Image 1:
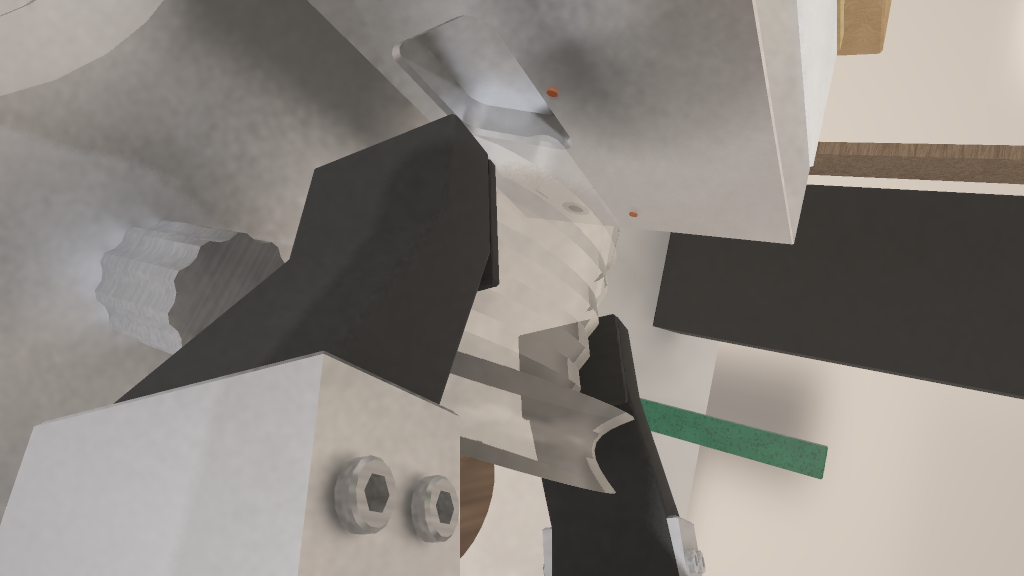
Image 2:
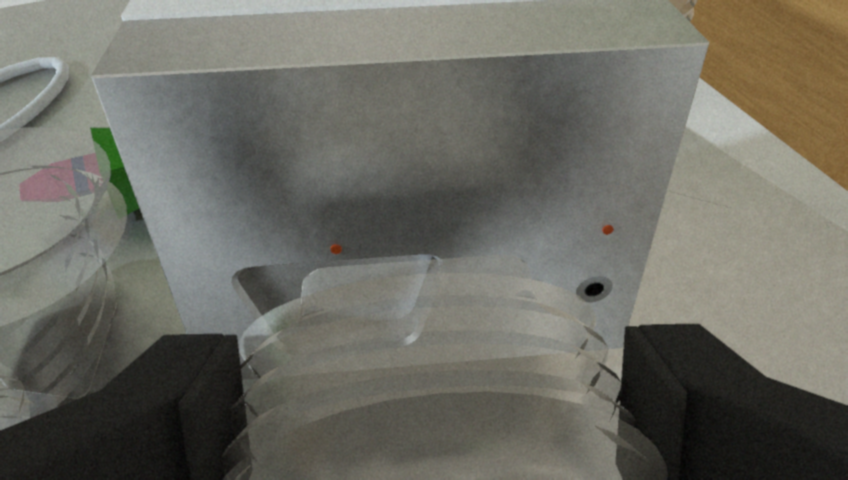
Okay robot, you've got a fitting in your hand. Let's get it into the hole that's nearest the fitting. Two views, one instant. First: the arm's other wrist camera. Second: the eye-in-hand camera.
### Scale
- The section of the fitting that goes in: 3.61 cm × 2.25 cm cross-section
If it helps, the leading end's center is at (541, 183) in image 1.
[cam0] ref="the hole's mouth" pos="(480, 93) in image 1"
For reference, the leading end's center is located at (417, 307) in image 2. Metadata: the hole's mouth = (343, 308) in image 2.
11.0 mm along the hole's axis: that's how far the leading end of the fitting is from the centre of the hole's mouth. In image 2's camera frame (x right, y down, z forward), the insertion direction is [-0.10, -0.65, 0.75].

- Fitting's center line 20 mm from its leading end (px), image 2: (427, 405)
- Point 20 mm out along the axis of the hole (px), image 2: (344, 395)
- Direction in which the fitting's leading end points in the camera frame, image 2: [-0.09, -0.65, 0.76]
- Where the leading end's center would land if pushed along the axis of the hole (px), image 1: (557, 133)
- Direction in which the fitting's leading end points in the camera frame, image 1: [0.29, -0.93, 0.22]
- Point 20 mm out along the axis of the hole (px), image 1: (446, 190)
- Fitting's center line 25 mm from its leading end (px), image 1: (503, 306)
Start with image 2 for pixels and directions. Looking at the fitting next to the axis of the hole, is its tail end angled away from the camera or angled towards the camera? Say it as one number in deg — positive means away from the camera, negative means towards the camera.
-1
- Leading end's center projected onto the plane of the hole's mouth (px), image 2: (411, 263)
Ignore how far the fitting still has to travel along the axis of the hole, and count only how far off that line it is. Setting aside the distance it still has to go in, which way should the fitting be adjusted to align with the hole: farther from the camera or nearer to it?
Farther
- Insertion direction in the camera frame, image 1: [0.29, -0.93, 0.21]
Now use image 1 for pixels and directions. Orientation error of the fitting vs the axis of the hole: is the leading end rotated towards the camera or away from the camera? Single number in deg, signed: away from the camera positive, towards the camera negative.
1
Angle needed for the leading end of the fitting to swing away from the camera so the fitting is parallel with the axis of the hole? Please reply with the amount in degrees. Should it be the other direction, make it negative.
-1
